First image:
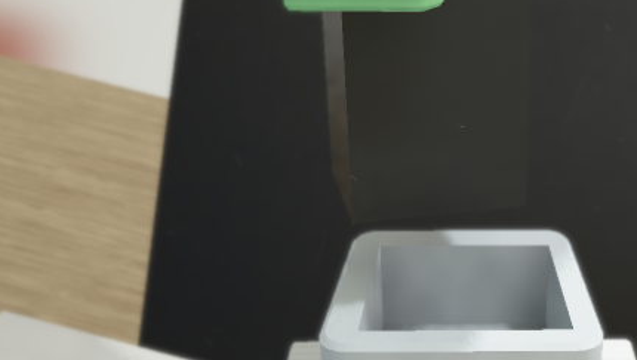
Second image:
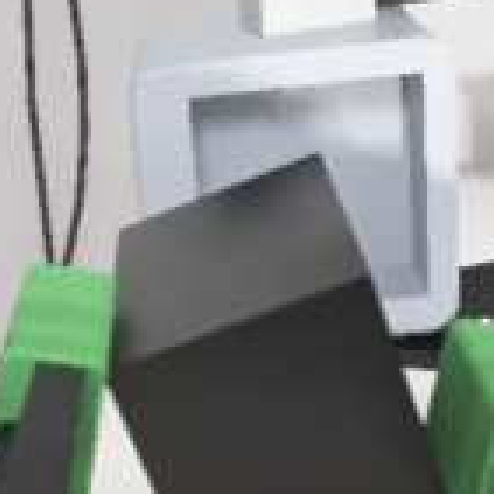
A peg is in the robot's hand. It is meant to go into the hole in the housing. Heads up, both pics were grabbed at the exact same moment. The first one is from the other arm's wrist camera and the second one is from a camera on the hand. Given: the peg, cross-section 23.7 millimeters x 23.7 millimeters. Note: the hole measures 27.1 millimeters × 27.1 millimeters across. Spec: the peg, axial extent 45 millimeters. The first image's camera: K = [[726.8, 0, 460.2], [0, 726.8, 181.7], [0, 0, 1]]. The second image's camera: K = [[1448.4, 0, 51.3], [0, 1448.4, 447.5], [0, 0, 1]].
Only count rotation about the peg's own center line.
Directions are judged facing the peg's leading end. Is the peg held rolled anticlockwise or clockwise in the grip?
clockwise
